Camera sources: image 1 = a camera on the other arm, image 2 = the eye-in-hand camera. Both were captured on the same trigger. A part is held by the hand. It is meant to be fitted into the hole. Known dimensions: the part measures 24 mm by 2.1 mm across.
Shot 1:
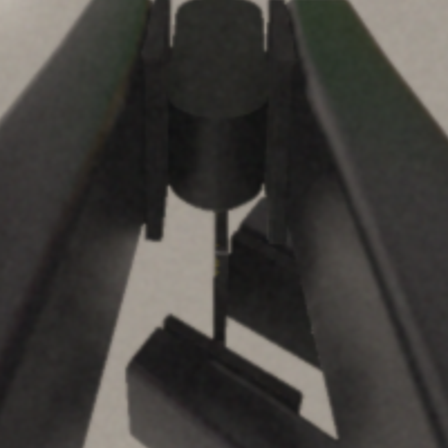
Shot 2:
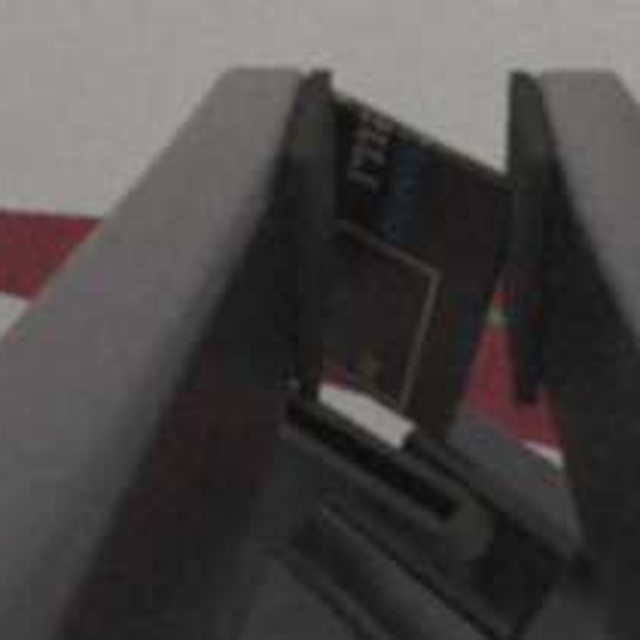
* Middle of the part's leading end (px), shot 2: [357, 385]
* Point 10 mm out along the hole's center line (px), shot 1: [215, 203]
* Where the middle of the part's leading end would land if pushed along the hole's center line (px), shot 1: [222, 140]
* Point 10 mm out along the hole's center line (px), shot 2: [376, 386]
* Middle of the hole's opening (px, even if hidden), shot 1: [216, 147]
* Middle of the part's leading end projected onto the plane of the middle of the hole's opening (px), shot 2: [342, 449]
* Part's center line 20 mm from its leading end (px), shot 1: [219, 292]
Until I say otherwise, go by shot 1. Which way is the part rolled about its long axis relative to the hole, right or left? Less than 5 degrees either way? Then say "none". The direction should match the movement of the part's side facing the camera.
none
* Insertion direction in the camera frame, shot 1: [-0.01, -0.84, -0.55]
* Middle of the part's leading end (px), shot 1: [221, 193]
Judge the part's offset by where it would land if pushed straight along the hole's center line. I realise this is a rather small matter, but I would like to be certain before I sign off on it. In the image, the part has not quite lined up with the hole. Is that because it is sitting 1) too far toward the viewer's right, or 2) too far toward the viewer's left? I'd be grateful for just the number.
1
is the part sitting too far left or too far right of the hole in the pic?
too far right
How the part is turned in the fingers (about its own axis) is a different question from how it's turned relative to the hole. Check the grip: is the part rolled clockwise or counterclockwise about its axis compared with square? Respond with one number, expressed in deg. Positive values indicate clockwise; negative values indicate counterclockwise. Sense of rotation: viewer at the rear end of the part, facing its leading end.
33
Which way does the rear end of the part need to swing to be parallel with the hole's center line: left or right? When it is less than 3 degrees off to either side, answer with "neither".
neither
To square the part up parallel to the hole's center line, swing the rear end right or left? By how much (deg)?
0 degrees
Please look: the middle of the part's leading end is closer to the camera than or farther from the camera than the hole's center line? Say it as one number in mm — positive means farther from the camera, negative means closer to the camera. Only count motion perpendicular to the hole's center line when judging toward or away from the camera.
1.9
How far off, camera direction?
1.9 mm too far from the camera.
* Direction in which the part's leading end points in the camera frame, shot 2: [-0.19, 0.81, 0.55]
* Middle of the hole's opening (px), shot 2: [360, 453]
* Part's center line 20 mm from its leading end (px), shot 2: [391, 235]
